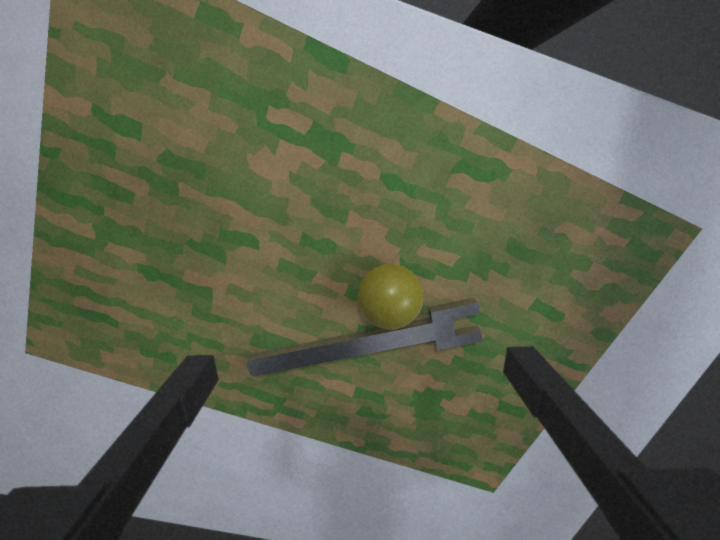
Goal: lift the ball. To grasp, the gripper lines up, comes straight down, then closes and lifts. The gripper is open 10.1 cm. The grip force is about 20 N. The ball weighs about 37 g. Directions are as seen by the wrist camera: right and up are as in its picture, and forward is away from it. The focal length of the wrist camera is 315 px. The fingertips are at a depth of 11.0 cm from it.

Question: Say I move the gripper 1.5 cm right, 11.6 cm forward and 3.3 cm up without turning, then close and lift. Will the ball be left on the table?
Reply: Yes

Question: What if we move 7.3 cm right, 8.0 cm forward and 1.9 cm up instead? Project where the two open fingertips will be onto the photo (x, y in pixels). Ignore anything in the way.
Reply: [397, 295] and [564, 291]
